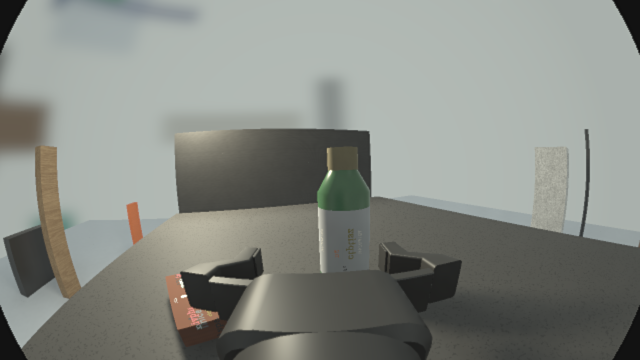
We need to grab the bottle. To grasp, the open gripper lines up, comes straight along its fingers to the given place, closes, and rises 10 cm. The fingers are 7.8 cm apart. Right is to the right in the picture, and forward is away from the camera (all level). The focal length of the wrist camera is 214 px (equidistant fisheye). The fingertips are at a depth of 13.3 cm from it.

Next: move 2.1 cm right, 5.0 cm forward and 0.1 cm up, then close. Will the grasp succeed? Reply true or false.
false
